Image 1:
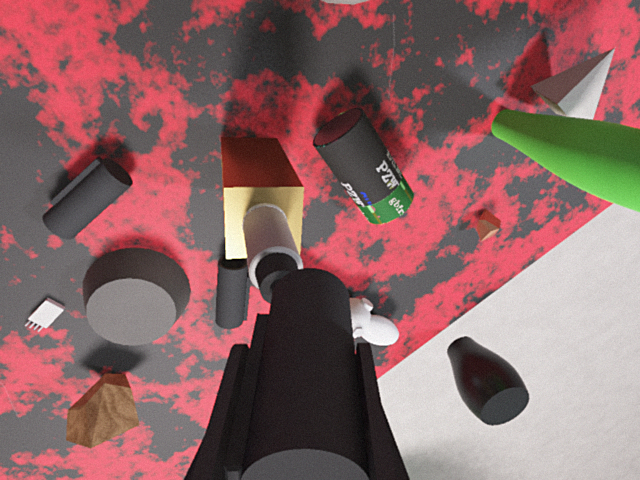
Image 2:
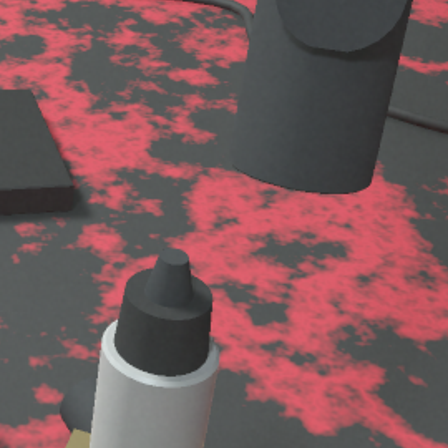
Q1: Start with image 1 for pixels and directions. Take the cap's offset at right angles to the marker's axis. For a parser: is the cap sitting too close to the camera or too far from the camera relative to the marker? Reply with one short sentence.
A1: It is too close to the camera.
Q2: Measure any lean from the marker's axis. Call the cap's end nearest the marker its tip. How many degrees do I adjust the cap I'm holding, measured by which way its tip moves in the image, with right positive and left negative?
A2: -12°
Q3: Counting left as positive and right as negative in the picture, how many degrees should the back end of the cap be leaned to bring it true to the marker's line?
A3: -12°
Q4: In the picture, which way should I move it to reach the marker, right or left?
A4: left
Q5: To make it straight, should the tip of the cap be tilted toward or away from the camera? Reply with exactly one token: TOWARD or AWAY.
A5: TOWARD
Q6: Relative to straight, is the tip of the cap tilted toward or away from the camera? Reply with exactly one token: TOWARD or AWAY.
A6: AWAY
